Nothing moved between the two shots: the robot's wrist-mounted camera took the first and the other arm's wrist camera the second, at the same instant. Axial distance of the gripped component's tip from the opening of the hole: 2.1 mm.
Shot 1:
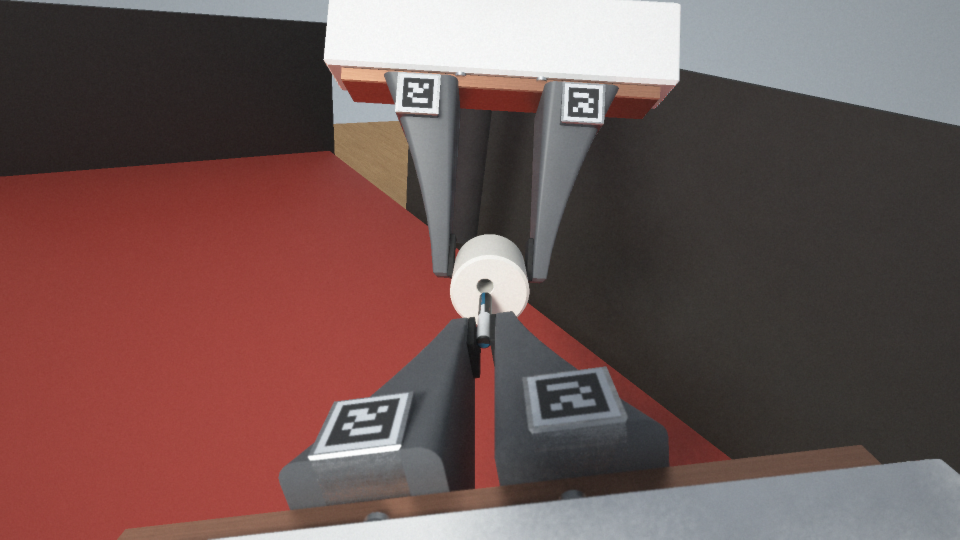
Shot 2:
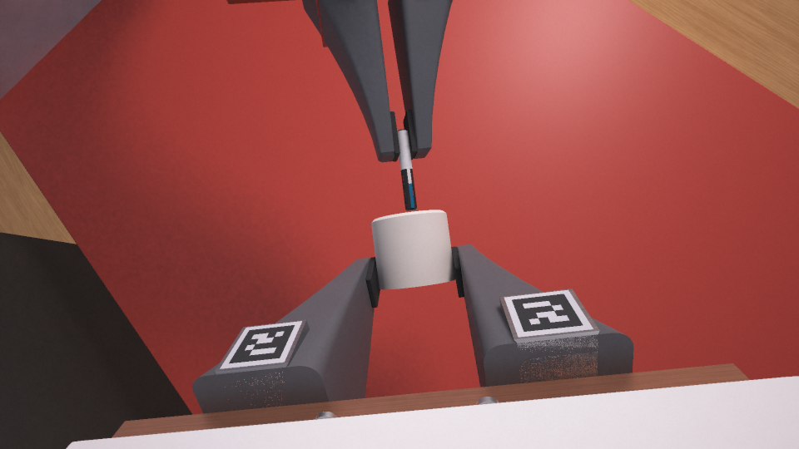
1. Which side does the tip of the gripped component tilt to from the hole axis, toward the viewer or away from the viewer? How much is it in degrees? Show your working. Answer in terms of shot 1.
If it were straight, the gripped component would be seen about 24° from end-on
It's seen about 25° from end-on
Its back end leans 25 - 24 = 1° away from the viewer, so its tip points toward the viewer
Answer: 1° toward
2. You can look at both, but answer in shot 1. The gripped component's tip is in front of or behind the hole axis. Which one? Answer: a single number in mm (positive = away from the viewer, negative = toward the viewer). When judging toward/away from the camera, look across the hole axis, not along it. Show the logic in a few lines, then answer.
Shot 1: tip at [485, 297], hole at [485, 286]
Shot 2: tip at [411, 210], hole at [412, 214]
Let g be the gap along the axis, d the offset away from shot 1's camera, and s the offset to the right in shot 1
s ≈ 0.3 mm
In shot 1 it looks 4.0 mm out along the axis: 0.39 g + 0.92 d = 4.0
In shot 2 it looks 1.8 mm out along the axis: 0.99 g - 0.1 d = 1.8
Solving: g = 2.2 mm, d = 3.4 mm
Answer: +3.4
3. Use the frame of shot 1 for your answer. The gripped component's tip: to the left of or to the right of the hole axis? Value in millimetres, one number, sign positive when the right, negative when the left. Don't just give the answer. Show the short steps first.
Tip at [485, 297], hole at [485, 286]
Gap along the axis ≈ 2.1 mm
Pushed straight in, it lands at [485, 295]
Its miss has a component of 0.7 px to the right
Scale that way ≈ 2.6 px/mm
Offset = 0.7 / 2.6 = 0.3 mm
Answer: +0.3
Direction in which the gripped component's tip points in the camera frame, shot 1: [0.03, -0.38, 0.93]
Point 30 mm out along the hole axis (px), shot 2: [402, 141]
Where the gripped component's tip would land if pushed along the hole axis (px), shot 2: [412, 215]
